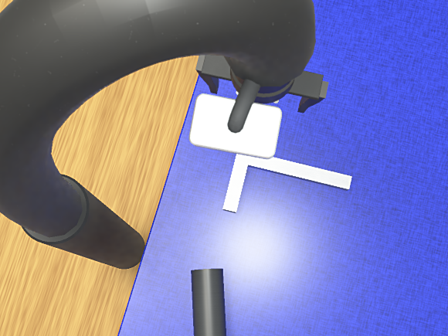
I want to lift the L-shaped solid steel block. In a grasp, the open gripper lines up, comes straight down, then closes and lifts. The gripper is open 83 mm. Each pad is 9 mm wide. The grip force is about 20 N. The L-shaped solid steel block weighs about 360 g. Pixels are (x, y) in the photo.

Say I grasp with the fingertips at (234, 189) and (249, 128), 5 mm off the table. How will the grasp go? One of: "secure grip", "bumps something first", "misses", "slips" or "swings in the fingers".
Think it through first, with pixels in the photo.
Way in: a finger hits the L-shaped solid steel block at (236, 194).
Answer: bumps something first
